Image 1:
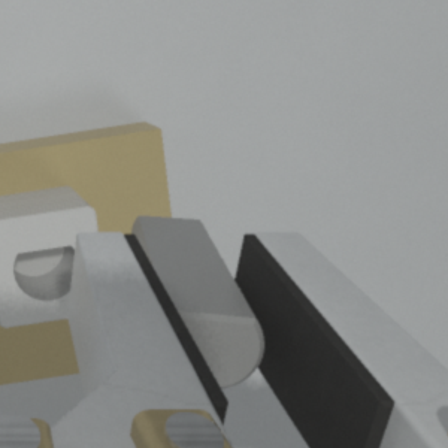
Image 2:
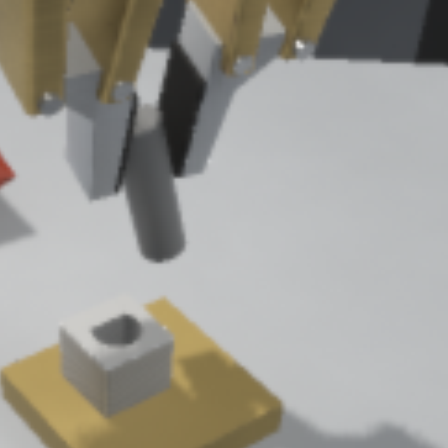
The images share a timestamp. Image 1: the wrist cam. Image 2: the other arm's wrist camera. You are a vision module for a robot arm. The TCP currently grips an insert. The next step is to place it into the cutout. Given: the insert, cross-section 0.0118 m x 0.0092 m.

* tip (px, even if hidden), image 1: (167, 235)
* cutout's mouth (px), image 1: (46, 268)
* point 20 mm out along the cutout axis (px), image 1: (73, 313)
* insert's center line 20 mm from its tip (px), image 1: (185, 281)
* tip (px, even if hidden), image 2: (162, 246)
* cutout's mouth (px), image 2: (116, 329)
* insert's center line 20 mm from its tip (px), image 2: (149, 184)
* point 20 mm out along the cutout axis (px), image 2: (118, 263)
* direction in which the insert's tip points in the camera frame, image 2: [0.16, 0.61, 0.78]
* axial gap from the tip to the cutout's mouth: 12.4 mm
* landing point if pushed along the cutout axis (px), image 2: (160, 286)
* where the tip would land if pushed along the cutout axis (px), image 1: (142, 215)
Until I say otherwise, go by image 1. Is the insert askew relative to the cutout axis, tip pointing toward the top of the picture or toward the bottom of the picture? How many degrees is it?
up, 1°
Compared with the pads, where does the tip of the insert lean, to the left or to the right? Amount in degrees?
right, 14°
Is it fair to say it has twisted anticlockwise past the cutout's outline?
No
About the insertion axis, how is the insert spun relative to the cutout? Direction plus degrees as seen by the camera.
CW 9°
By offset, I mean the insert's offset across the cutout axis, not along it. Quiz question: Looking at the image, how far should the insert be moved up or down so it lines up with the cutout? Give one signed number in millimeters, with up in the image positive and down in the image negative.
-10.3 mm
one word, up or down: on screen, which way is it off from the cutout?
up
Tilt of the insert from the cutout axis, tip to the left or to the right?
right
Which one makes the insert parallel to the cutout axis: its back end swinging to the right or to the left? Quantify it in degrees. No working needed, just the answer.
right, 14°
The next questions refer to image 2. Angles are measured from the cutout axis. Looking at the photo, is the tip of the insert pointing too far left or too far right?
It's pointing too far right.
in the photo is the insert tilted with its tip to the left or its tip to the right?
right
